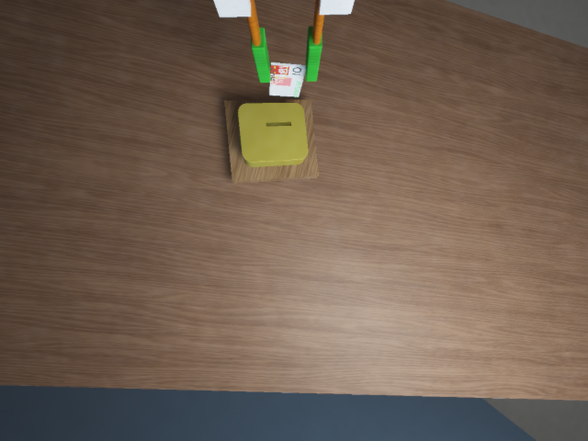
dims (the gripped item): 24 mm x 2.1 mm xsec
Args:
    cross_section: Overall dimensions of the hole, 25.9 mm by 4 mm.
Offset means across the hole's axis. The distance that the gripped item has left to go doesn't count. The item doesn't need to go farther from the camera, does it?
No, it doesn't.
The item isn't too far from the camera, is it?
Yes, it is.
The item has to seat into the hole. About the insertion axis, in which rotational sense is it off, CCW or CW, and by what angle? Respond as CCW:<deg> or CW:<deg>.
CW:4
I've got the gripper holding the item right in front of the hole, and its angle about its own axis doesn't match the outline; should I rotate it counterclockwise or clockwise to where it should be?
Rotate it 4° counterclockwise.
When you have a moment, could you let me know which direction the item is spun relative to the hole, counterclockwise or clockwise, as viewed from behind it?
Clockwise
